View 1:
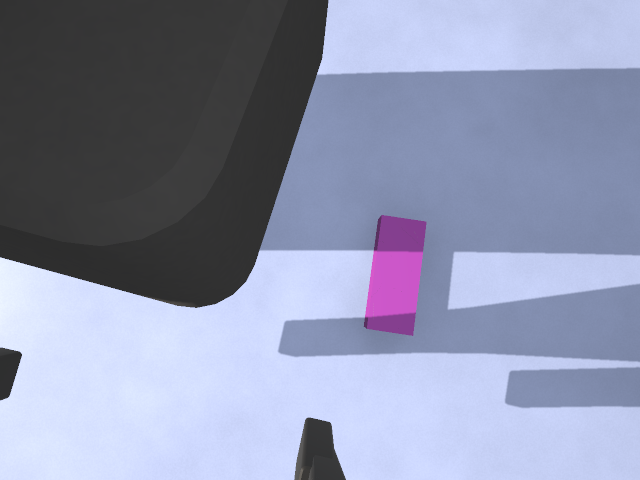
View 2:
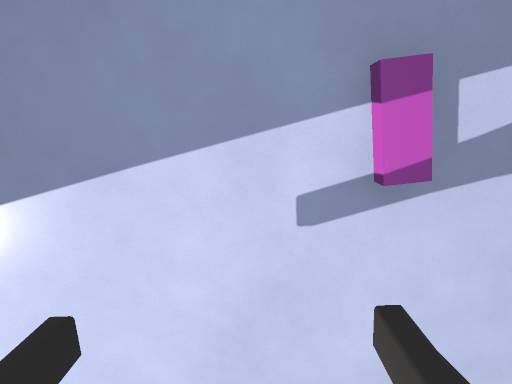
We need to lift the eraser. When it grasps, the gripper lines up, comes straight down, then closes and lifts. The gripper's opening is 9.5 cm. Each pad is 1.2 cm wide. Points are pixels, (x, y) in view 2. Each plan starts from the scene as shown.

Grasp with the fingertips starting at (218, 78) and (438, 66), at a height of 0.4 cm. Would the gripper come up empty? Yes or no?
Yes

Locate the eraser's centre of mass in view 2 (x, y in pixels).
(400, 122)

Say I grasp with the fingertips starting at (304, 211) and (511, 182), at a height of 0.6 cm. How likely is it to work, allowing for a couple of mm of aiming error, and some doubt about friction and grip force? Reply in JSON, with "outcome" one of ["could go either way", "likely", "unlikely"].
{"outcome": "could go either way"}
